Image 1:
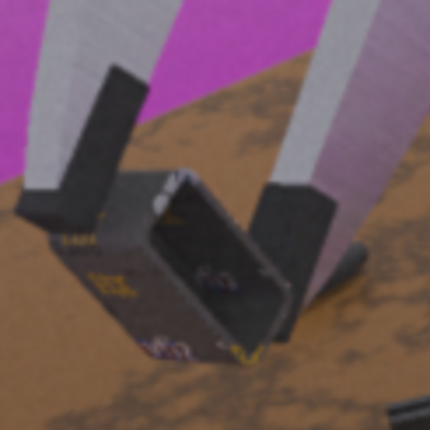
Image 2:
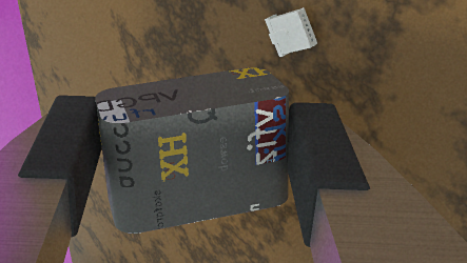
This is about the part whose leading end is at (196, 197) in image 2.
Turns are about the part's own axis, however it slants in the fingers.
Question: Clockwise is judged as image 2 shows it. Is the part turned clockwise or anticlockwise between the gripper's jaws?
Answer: Anticlockwise
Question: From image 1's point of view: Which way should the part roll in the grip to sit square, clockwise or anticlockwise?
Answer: Anticlockwise
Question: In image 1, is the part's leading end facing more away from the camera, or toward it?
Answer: Toward
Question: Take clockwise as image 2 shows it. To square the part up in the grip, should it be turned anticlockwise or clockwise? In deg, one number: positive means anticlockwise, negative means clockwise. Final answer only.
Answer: -16
